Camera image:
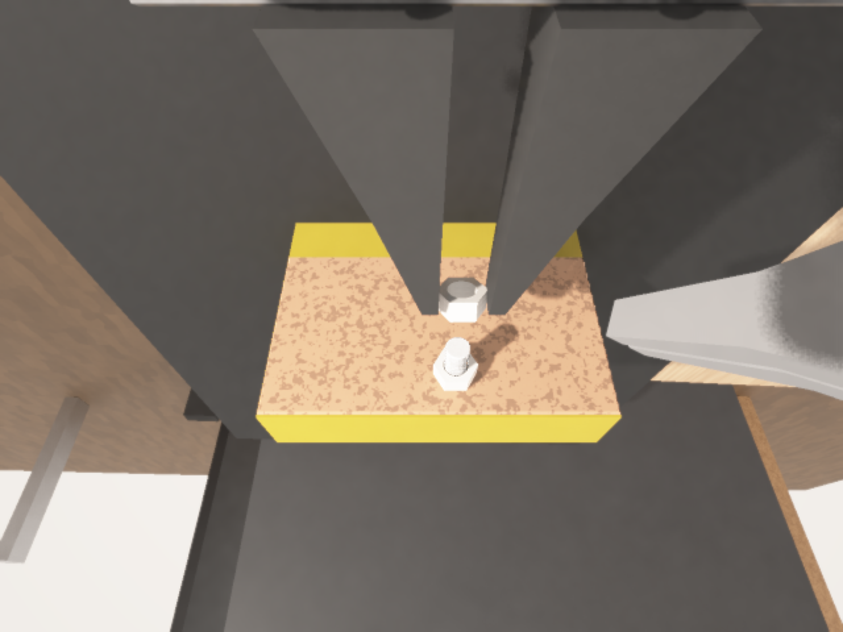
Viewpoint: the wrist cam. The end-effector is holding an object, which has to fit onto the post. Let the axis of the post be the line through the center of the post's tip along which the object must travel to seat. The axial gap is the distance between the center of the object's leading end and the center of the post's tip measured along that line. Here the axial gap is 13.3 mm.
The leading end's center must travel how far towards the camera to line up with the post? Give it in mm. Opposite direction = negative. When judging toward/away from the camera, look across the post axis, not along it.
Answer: 5.6
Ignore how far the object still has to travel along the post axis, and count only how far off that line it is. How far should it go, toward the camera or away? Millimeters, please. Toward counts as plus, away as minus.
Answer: +5.6 mm
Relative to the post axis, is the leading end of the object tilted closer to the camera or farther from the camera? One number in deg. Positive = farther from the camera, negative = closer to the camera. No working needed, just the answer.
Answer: -19
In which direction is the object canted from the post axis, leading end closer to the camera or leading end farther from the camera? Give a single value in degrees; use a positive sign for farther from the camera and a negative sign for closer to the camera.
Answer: -19
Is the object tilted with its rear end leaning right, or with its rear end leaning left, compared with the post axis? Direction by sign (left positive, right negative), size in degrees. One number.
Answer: 3
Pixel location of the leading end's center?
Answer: (461, 308)
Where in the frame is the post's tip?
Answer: (458, 347)
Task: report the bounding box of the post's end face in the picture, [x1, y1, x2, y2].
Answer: [445, 336, 470, 358]
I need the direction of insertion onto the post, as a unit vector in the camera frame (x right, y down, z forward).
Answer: [0.00, 0.54, 0.84]
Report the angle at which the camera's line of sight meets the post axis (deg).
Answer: 29
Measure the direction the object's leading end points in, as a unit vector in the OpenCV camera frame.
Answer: [0.01, 0.79, 0.62]
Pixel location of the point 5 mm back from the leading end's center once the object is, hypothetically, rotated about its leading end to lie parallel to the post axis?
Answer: (462, 298)
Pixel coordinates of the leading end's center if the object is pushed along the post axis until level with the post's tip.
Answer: (458, 332)
